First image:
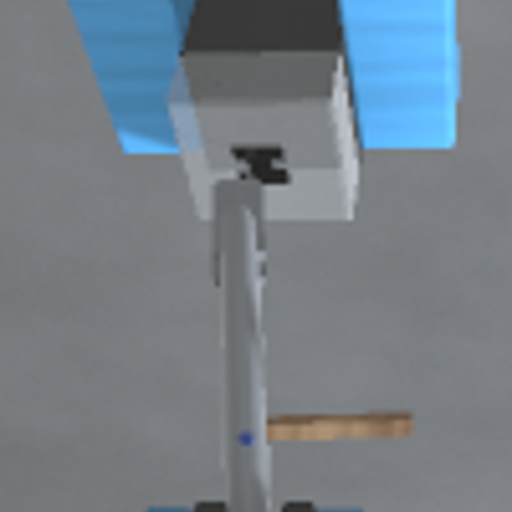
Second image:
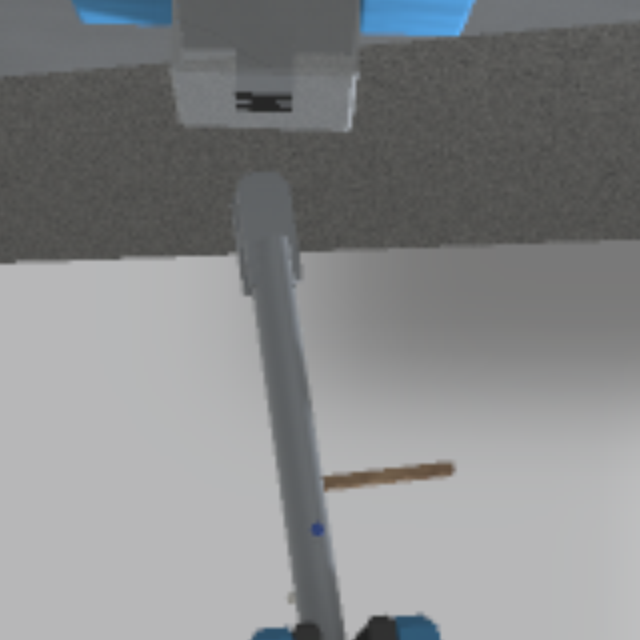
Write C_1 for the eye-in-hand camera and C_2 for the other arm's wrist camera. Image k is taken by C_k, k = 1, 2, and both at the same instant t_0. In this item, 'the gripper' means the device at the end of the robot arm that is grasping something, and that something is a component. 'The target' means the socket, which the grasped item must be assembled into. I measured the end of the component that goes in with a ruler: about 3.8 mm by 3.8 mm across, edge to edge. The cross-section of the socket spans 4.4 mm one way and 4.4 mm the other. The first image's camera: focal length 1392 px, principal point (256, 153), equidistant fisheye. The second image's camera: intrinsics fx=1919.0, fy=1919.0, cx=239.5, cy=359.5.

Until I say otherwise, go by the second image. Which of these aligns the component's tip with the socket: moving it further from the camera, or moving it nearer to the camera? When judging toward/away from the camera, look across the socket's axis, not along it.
Further
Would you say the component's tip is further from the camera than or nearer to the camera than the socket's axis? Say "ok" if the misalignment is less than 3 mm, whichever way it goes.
Nearer
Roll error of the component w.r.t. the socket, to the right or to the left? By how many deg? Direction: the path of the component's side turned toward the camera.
Hard to tell from this view: probably between 1° right and 37° right. I'd look again from closer, or from another side.
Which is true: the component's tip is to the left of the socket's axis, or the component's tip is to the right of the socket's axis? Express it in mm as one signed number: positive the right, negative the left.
-0.3
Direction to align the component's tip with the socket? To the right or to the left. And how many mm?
Right, 0.3 mm
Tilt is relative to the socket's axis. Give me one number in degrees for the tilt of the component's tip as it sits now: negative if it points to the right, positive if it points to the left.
+10°
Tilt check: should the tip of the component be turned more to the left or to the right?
right
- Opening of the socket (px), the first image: (260, 165)
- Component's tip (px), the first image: (236, 189)
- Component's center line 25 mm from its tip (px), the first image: (245, 451)
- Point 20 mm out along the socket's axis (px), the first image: (221, 353)
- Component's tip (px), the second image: (257, 177)
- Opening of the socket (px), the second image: (263, 102)
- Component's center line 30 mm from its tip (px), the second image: (315, 583)
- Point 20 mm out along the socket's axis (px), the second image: (251, 359)
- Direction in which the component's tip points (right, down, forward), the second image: [-0.13, -0.97, 0.19]
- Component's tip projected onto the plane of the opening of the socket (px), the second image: (261, 84)
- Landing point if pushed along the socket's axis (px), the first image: (250, 128)
